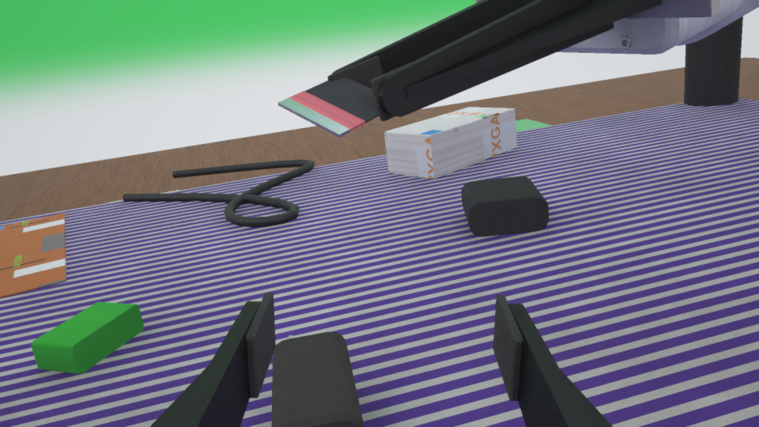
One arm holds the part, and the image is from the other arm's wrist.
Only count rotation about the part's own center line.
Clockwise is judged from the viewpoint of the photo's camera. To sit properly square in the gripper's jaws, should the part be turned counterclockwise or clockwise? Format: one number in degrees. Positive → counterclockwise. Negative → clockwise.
19

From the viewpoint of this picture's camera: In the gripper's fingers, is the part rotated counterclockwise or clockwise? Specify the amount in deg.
19 deg clockwise

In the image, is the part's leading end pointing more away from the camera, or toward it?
Toward

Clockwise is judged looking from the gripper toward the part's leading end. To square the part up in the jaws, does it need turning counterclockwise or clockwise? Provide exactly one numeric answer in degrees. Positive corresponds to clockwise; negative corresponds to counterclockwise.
19
